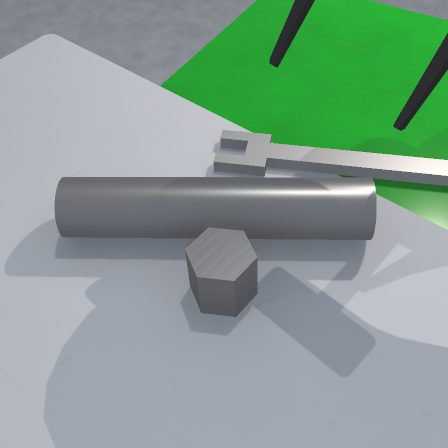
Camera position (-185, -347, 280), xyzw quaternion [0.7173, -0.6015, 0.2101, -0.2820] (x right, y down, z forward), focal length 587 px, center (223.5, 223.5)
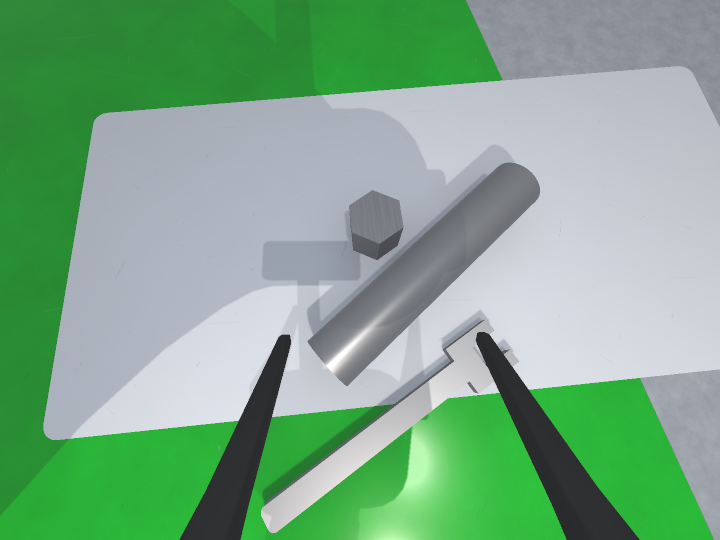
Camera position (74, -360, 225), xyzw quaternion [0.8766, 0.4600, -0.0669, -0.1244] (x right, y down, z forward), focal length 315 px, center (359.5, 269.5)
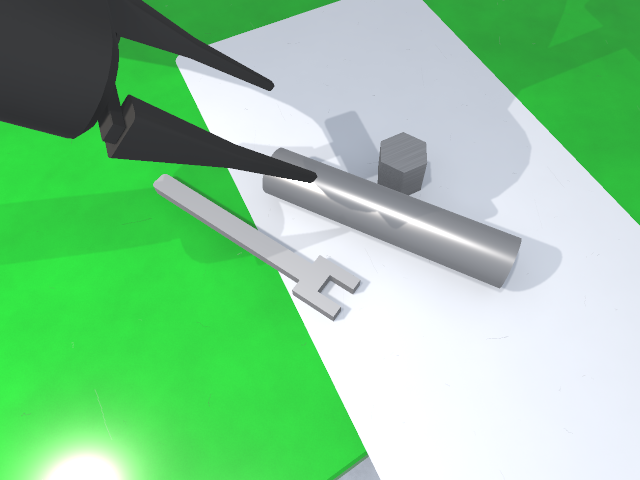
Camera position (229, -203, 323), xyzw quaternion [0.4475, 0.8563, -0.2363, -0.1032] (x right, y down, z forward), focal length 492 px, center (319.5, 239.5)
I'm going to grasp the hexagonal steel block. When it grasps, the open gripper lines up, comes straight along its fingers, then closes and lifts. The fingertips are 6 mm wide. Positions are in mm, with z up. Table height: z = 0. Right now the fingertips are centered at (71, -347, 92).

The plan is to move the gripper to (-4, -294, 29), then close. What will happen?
It's held firmly, and lifts cleanly.

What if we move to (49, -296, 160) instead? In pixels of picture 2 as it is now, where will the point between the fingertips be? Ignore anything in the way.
(516, 122)

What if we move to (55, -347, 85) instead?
(361, 309)
